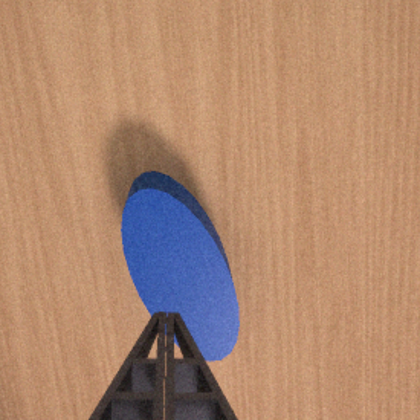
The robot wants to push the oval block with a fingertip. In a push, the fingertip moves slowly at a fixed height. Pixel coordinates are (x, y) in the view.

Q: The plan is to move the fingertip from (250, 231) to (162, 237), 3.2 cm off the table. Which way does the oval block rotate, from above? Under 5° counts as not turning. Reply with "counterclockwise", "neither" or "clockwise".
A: counterclockwise
